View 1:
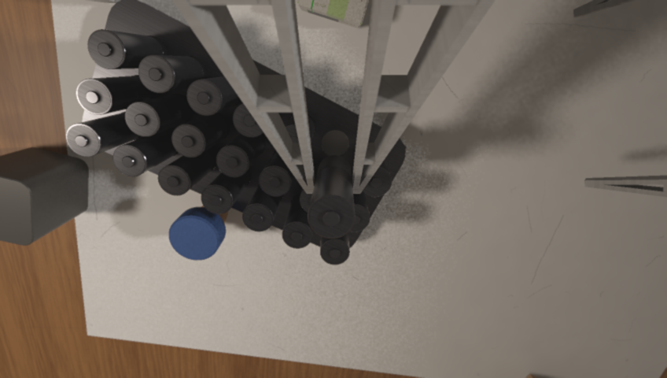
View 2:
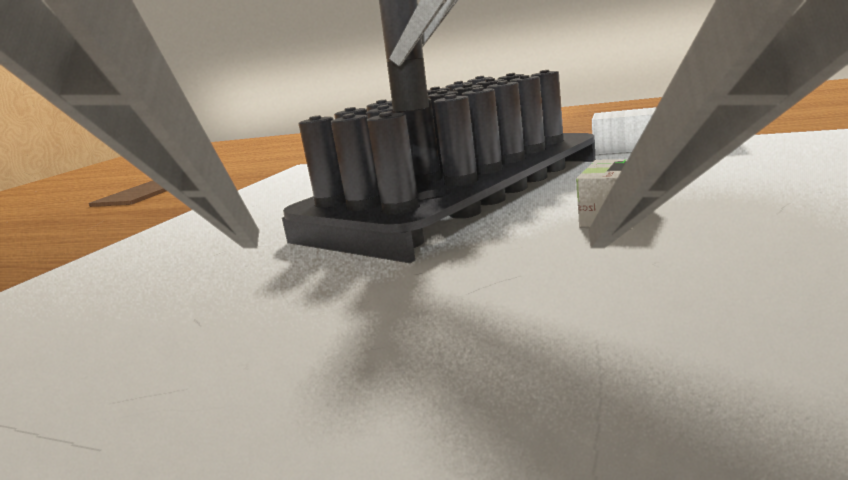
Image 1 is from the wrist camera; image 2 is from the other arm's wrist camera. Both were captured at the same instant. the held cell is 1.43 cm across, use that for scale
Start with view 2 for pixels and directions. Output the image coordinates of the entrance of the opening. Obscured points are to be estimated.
(432, 194)

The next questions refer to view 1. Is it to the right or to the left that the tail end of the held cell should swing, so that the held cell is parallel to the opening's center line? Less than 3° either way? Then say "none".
none

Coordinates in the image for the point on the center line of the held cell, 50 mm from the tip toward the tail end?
(331, 217)

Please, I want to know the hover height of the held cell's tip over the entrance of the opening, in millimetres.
35 mm

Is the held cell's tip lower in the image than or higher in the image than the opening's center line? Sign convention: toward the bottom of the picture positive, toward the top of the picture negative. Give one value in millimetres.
+4

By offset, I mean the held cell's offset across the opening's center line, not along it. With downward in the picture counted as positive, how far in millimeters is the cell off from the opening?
+4 mm

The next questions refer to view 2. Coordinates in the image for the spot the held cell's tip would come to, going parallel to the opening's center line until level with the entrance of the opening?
(423, 194)

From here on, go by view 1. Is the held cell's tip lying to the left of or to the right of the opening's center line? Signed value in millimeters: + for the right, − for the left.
-1

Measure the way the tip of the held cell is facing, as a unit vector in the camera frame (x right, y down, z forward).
[0.02, -0.33, 0.94]

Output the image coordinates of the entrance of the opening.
(335, 144)

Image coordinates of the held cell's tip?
(334, 170)

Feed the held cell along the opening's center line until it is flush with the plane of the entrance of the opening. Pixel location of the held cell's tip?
(334, 151)

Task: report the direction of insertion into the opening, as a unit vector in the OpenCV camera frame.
[0.00, -0.35, 0.94]

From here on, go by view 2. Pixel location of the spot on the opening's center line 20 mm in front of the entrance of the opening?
(425, 145)

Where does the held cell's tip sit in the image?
(411, 109)

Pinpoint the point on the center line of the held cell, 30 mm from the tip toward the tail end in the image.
(401, 28)

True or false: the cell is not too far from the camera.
False

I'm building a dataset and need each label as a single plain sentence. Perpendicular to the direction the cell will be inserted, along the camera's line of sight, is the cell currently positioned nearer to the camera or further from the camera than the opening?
It is positioned further from the camera.

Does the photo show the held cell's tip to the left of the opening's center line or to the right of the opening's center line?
left

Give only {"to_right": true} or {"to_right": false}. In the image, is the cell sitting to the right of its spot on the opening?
{"to_right": false}
